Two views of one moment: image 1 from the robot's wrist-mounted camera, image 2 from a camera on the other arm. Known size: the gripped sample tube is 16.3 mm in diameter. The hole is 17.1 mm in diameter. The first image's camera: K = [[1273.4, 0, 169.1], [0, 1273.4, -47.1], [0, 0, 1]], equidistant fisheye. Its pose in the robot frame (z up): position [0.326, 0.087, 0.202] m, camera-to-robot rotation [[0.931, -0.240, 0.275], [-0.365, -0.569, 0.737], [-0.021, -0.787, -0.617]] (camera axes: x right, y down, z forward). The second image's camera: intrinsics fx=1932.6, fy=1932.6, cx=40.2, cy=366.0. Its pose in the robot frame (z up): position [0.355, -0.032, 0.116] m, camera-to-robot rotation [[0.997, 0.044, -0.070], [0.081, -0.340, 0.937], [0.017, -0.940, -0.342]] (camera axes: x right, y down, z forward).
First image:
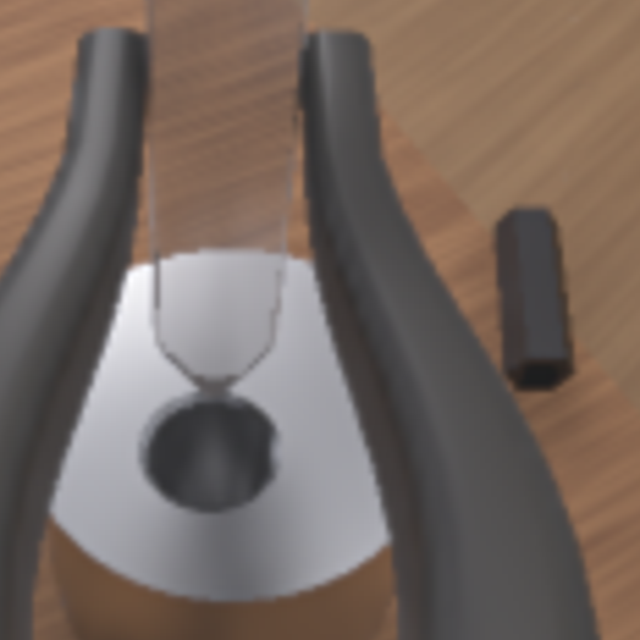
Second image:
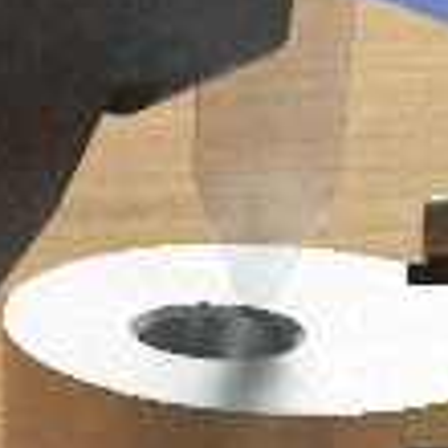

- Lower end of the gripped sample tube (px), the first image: [213, 386]
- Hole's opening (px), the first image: [209, 450]
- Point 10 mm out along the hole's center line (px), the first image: [210, 412]
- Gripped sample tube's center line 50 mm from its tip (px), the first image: [222, 138]
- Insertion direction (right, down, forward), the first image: [0.02, 0.79, 0.62]
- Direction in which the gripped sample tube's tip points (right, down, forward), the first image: [0.01, 0.79, 0.61]
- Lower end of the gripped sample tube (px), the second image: [255, 300]
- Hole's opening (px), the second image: [217, 330]
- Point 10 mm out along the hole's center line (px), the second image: [222, 241]
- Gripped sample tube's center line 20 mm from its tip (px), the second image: [269, 124]
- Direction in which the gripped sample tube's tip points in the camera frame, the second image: [-0.03, 0.94, 0.34]
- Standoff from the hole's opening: 0.7 mm
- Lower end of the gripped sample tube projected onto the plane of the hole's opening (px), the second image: [255, 305]
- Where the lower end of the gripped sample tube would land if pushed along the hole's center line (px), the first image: [213, 388]
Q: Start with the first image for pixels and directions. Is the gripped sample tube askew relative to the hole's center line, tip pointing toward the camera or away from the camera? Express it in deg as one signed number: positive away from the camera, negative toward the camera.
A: 0
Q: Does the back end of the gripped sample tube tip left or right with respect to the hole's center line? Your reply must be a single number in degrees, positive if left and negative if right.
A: -1
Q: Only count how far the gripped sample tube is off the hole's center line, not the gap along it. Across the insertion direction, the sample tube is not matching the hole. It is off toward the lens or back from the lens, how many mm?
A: Back from the lens, 10.0 mm.
